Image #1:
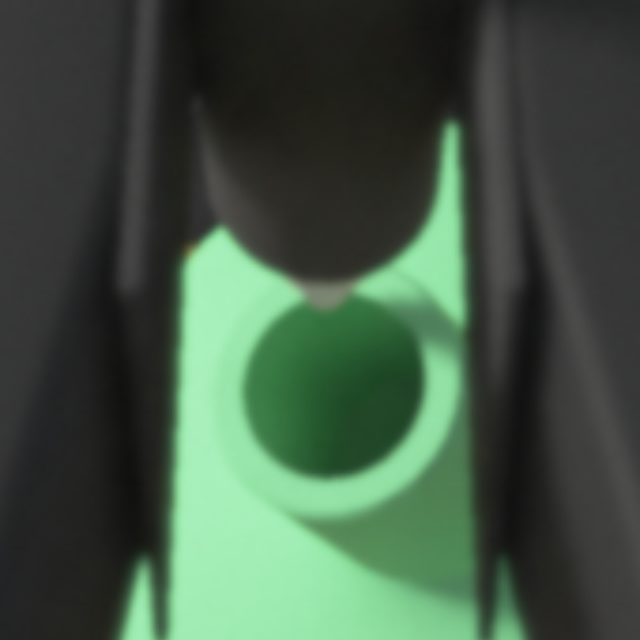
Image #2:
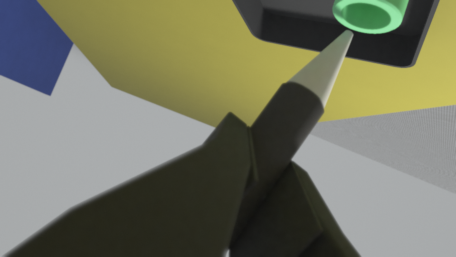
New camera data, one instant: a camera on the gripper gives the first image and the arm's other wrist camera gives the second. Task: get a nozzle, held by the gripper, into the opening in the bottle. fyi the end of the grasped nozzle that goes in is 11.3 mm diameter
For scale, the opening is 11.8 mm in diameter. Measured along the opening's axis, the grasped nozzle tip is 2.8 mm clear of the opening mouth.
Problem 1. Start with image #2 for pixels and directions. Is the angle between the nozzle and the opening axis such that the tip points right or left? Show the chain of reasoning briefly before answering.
Tip at (349, 33)
30 mm back along its center line: (283, 125)
If it were straight, that would be at (311, 142)
The difference has a component of 31.9 px left
At about 4.13 px/mm, that's 31.9 / 4.13 = 7.7 mm
Its tail end leans asin(7.7 / 30) = 15° that way, so its tip points right
So: right

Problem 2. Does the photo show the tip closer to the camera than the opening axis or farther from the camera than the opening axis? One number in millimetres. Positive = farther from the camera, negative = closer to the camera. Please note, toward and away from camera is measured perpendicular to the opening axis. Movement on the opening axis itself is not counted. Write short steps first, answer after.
Image #2: tip at (349, 33), opening at (365, 16)
Image #1: tip at (325, 291), opening at (333, 384)
Let g be the gap along the axis, d the offset away from image #2's camera, and s the offset to the right in image #2
s ≈ -2.4 mm
In image #2 it looks 4.6 mm out along the axis: 0.87 g + 0.49 d + 0.01 s = 4.6
In image #1 it looks 4.1 mm out along the axis: 0.37 g + 0.86 d + 0.35 s = 4.1
Solving: g = 2.7 mm, d = 4.6 mm
So: 4.6

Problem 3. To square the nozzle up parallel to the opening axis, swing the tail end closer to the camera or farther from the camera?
farther
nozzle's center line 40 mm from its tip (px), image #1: (324, 43)
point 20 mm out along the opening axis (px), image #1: (231, 296)
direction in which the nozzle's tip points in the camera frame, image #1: [0.00, 0.39, 0.92]
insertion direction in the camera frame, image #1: [0.28, 0.37, 0.89]
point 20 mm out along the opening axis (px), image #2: (339, 92)
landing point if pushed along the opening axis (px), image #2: (352, 23)
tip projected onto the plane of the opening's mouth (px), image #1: (337, 303)

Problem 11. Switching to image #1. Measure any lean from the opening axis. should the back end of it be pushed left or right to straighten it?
left

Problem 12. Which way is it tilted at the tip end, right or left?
left
